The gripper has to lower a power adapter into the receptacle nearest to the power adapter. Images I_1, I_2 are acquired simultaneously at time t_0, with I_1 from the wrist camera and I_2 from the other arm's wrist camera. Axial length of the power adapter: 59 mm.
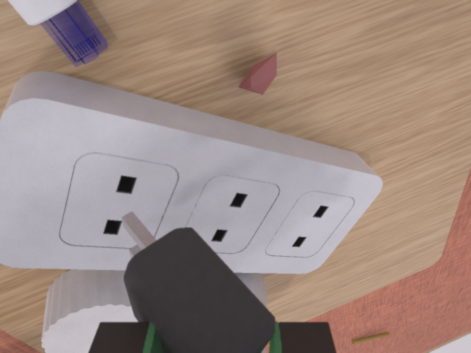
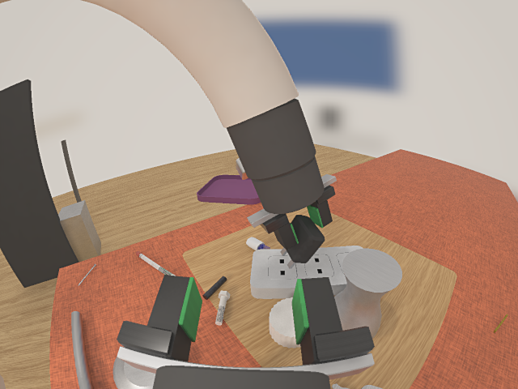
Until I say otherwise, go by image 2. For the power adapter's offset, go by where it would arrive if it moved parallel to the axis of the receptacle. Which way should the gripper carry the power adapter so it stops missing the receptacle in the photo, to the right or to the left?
It should carry it to the left.
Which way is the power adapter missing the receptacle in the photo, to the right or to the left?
It's missing it to the right.
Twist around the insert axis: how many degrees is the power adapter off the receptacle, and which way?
23.7°, counterclockwise
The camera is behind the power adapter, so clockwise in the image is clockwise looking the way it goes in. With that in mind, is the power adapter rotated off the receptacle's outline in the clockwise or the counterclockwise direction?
It's rotated off in the counterclockwise direction.
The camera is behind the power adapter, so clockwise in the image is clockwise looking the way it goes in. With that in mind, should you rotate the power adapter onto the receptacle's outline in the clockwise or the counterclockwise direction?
Rotate it in the clockwise direction.
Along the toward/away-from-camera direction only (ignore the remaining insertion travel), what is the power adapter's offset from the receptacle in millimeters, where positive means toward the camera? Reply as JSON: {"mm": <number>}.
{"mm": 1.3}
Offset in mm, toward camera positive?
1.3 mm
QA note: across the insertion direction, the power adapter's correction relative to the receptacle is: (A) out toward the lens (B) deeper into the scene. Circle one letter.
B
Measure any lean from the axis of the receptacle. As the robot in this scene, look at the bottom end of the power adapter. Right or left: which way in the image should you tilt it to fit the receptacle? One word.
right
